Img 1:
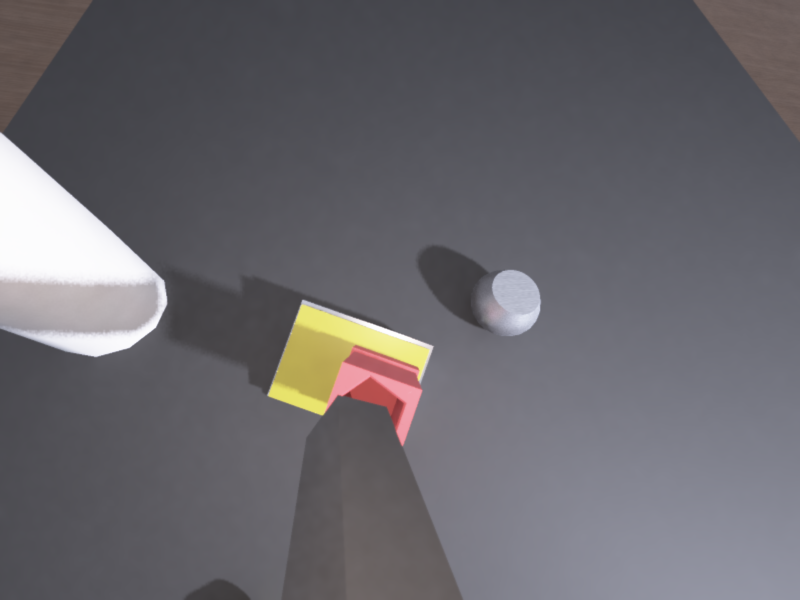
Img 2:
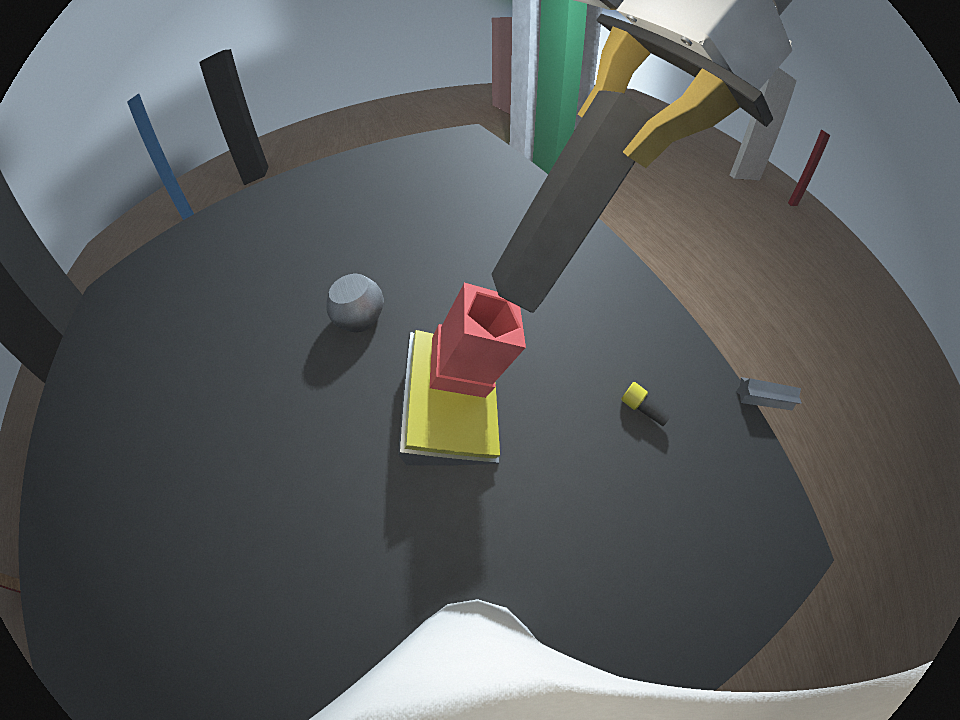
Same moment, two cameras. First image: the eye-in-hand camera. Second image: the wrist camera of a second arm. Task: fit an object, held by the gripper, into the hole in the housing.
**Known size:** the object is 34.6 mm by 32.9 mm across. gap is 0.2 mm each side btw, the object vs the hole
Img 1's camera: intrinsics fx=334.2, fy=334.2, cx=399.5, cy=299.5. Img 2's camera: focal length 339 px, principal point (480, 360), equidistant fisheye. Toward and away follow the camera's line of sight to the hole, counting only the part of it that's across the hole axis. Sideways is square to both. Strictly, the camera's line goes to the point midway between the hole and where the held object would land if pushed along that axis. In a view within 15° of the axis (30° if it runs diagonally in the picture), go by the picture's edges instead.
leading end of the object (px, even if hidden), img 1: (351, 432)
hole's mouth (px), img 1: (368, 414)
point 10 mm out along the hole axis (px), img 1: (367, 420)
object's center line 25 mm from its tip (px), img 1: (355, 467)
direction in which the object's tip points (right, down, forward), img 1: [-0.20, -0.09, 0.98]
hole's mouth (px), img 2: (494, 313)
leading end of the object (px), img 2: (516, 293)
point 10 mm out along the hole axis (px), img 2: (501, 303)
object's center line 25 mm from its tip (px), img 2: (538, 257)
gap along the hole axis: 0.026 m
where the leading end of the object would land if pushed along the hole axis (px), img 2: (497, 320)
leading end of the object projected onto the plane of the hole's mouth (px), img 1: (358, 414)
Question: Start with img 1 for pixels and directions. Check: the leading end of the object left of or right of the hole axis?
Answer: left
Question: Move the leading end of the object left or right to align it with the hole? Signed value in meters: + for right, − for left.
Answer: 0.005
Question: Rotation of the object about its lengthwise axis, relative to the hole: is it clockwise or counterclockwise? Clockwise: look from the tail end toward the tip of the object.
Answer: counterclockwise
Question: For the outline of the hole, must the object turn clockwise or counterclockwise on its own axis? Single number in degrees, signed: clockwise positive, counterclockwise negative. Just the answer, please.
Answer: 19.6
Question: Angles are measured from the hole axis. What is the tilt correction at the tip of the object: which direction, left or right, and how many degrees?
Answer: Right, 12.3°
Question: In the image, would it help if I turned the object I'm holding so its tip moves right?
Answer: Yes
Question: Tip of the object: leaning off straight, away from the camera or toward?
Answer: Toward
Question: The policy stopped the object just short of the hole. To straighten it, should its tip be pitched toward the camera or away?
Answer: Its tip should be pitched away from the camera.
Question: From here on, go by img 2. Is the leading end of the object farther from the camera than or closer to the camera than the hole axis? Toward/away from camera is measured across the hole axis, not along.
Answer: closer
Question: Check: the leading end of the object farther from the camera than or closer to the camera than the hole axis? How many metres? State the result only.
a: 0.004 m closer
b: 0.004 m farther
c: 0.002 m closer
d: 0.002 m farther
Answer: a
